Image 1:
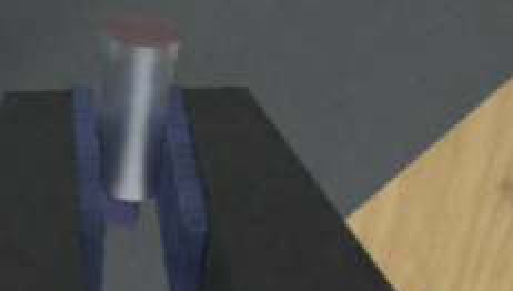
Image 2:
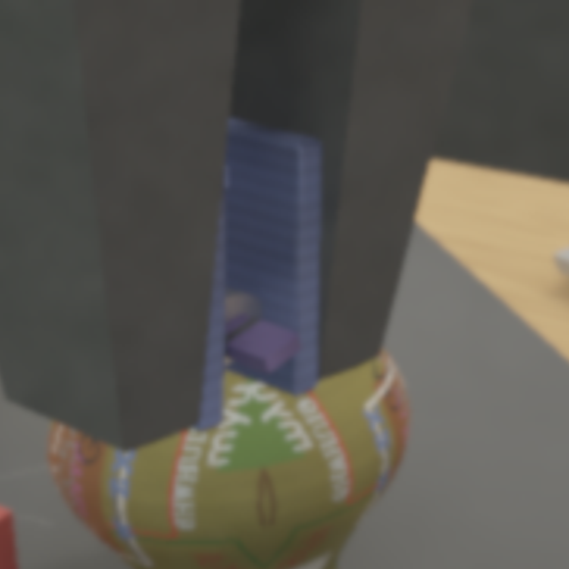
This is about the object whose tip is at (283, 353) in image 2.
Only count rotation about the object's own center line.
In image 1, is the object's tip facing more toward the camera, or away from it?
Away

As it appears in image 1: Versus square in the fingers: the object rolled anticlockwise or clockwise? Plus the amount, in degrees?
17° clockwise

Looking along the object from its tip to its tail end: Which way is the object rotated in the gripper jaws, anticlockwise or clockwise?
Anticlockwise

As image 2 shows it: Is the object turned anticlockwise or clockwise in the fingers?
Anticlockwise

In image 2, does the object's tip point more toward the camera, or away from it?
Toward

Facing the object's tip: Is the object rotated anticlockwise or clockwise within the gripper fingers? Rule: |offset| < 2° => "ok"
Anticlockwise
